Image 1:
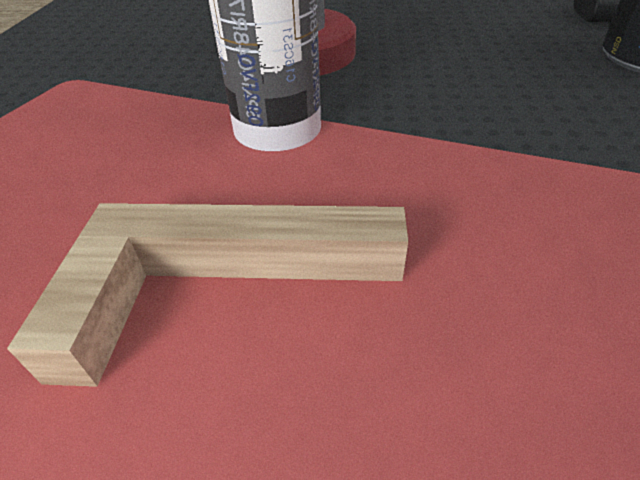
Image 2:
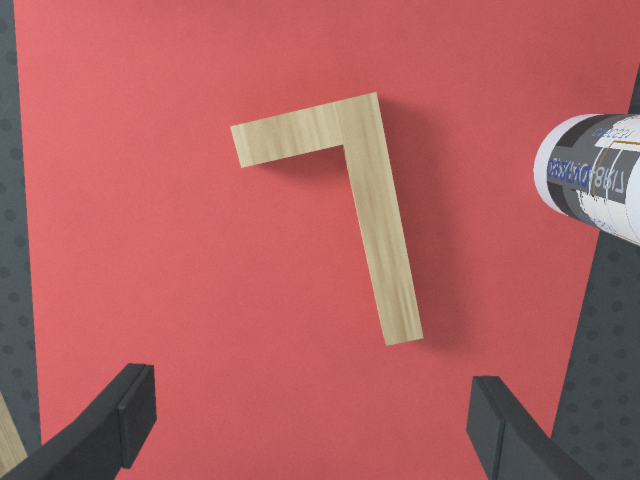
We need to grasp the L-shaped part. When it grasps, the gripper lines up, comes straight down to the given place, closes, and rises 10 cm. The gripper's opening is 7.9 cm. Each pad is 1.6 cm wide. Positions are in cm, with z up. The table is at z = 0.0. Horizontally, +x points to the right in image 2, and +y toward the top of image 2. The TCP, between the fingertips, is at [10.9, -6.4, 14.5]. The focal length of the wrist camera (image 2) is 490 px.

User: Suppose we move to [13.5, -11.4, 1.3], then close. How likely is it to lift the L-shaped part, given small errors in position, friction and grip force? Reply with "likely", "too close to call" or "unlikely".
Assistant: too close to call

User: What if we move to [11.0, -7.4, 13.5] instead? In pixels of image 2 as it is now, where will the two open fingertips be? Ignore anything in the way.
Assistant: [172, 405] and [456, 415]

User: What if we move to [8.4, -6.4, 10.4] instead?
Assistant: [119, 324] and [356, 332]

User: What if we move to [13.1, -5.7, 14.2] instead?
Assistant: [244, 363] and [554, 374]

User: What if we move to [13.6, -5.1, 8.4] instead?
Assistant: [281, 268] and [497, 276]

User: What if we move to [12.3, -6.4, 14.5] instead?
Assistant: [209, 392] and [522, 403]

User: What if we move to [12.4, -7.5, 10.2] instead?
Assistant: [243, 353] and [473, 361]
